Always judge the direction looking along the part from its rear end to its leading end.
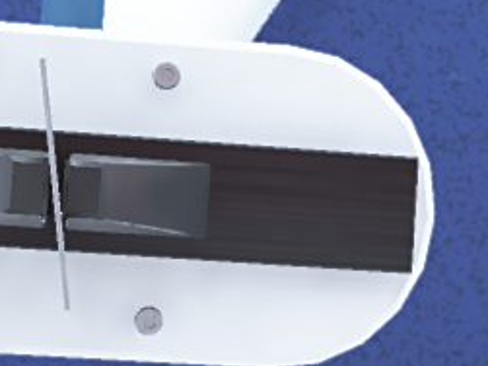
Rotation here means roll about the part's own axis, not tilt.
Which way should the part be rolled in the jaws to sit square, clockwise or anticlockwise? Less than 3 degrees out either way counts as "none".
Anticlockwise
